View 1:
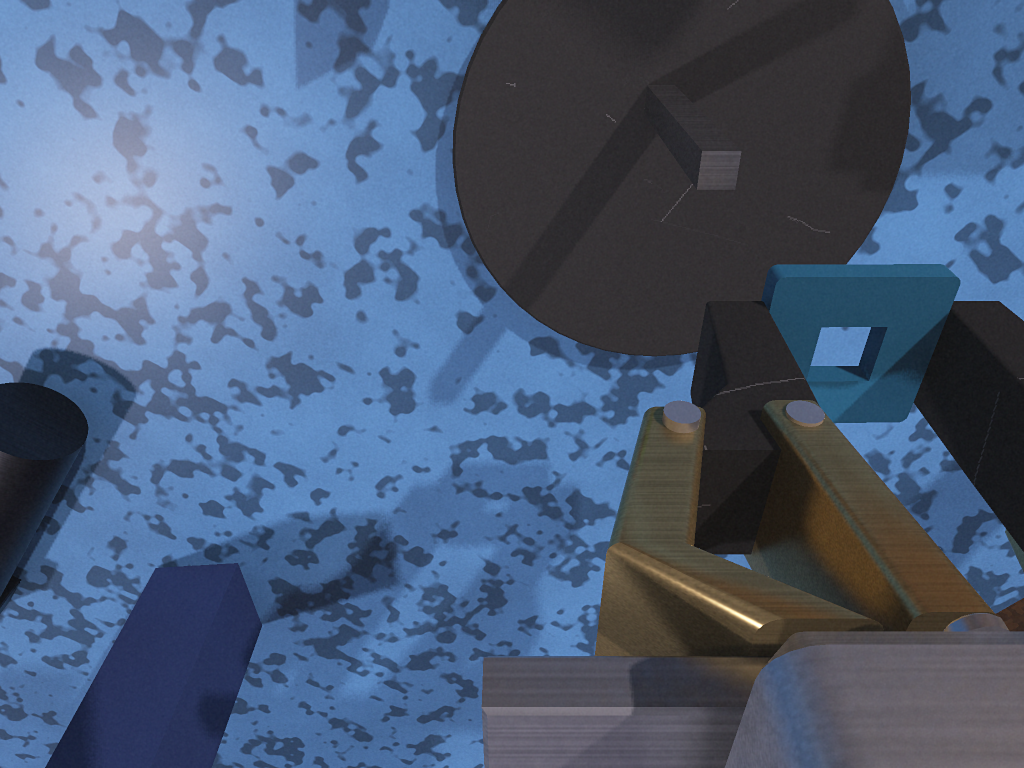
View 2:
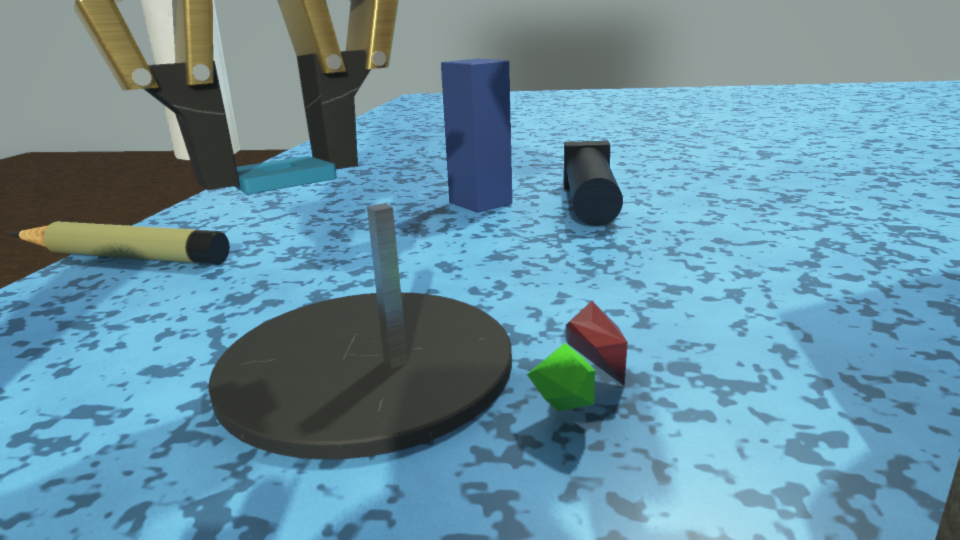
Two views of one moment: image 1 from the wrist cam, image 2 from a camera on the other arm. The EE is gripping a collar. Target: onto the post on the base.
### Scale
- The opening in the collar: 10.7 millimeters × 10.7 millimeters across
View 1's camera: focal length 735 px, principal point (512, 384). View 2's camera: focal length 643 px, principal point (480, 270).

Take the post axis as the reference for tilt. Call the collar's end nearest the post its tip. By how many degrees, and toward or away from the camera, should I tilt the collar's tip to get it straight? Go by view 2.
3.3 degrees, away from the camera.

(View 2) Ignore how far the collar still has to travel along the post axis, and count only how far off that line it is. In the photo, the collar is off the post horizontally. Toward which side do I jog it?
The right side

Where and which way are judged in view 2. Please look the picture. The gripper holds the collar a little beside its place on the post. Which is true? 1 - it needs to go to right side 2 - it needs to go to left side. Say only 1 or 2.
1

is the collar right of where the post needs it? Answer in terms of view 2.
no

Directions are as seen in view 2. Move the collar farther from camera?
No

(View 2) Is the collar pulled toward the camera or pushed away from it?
pushed
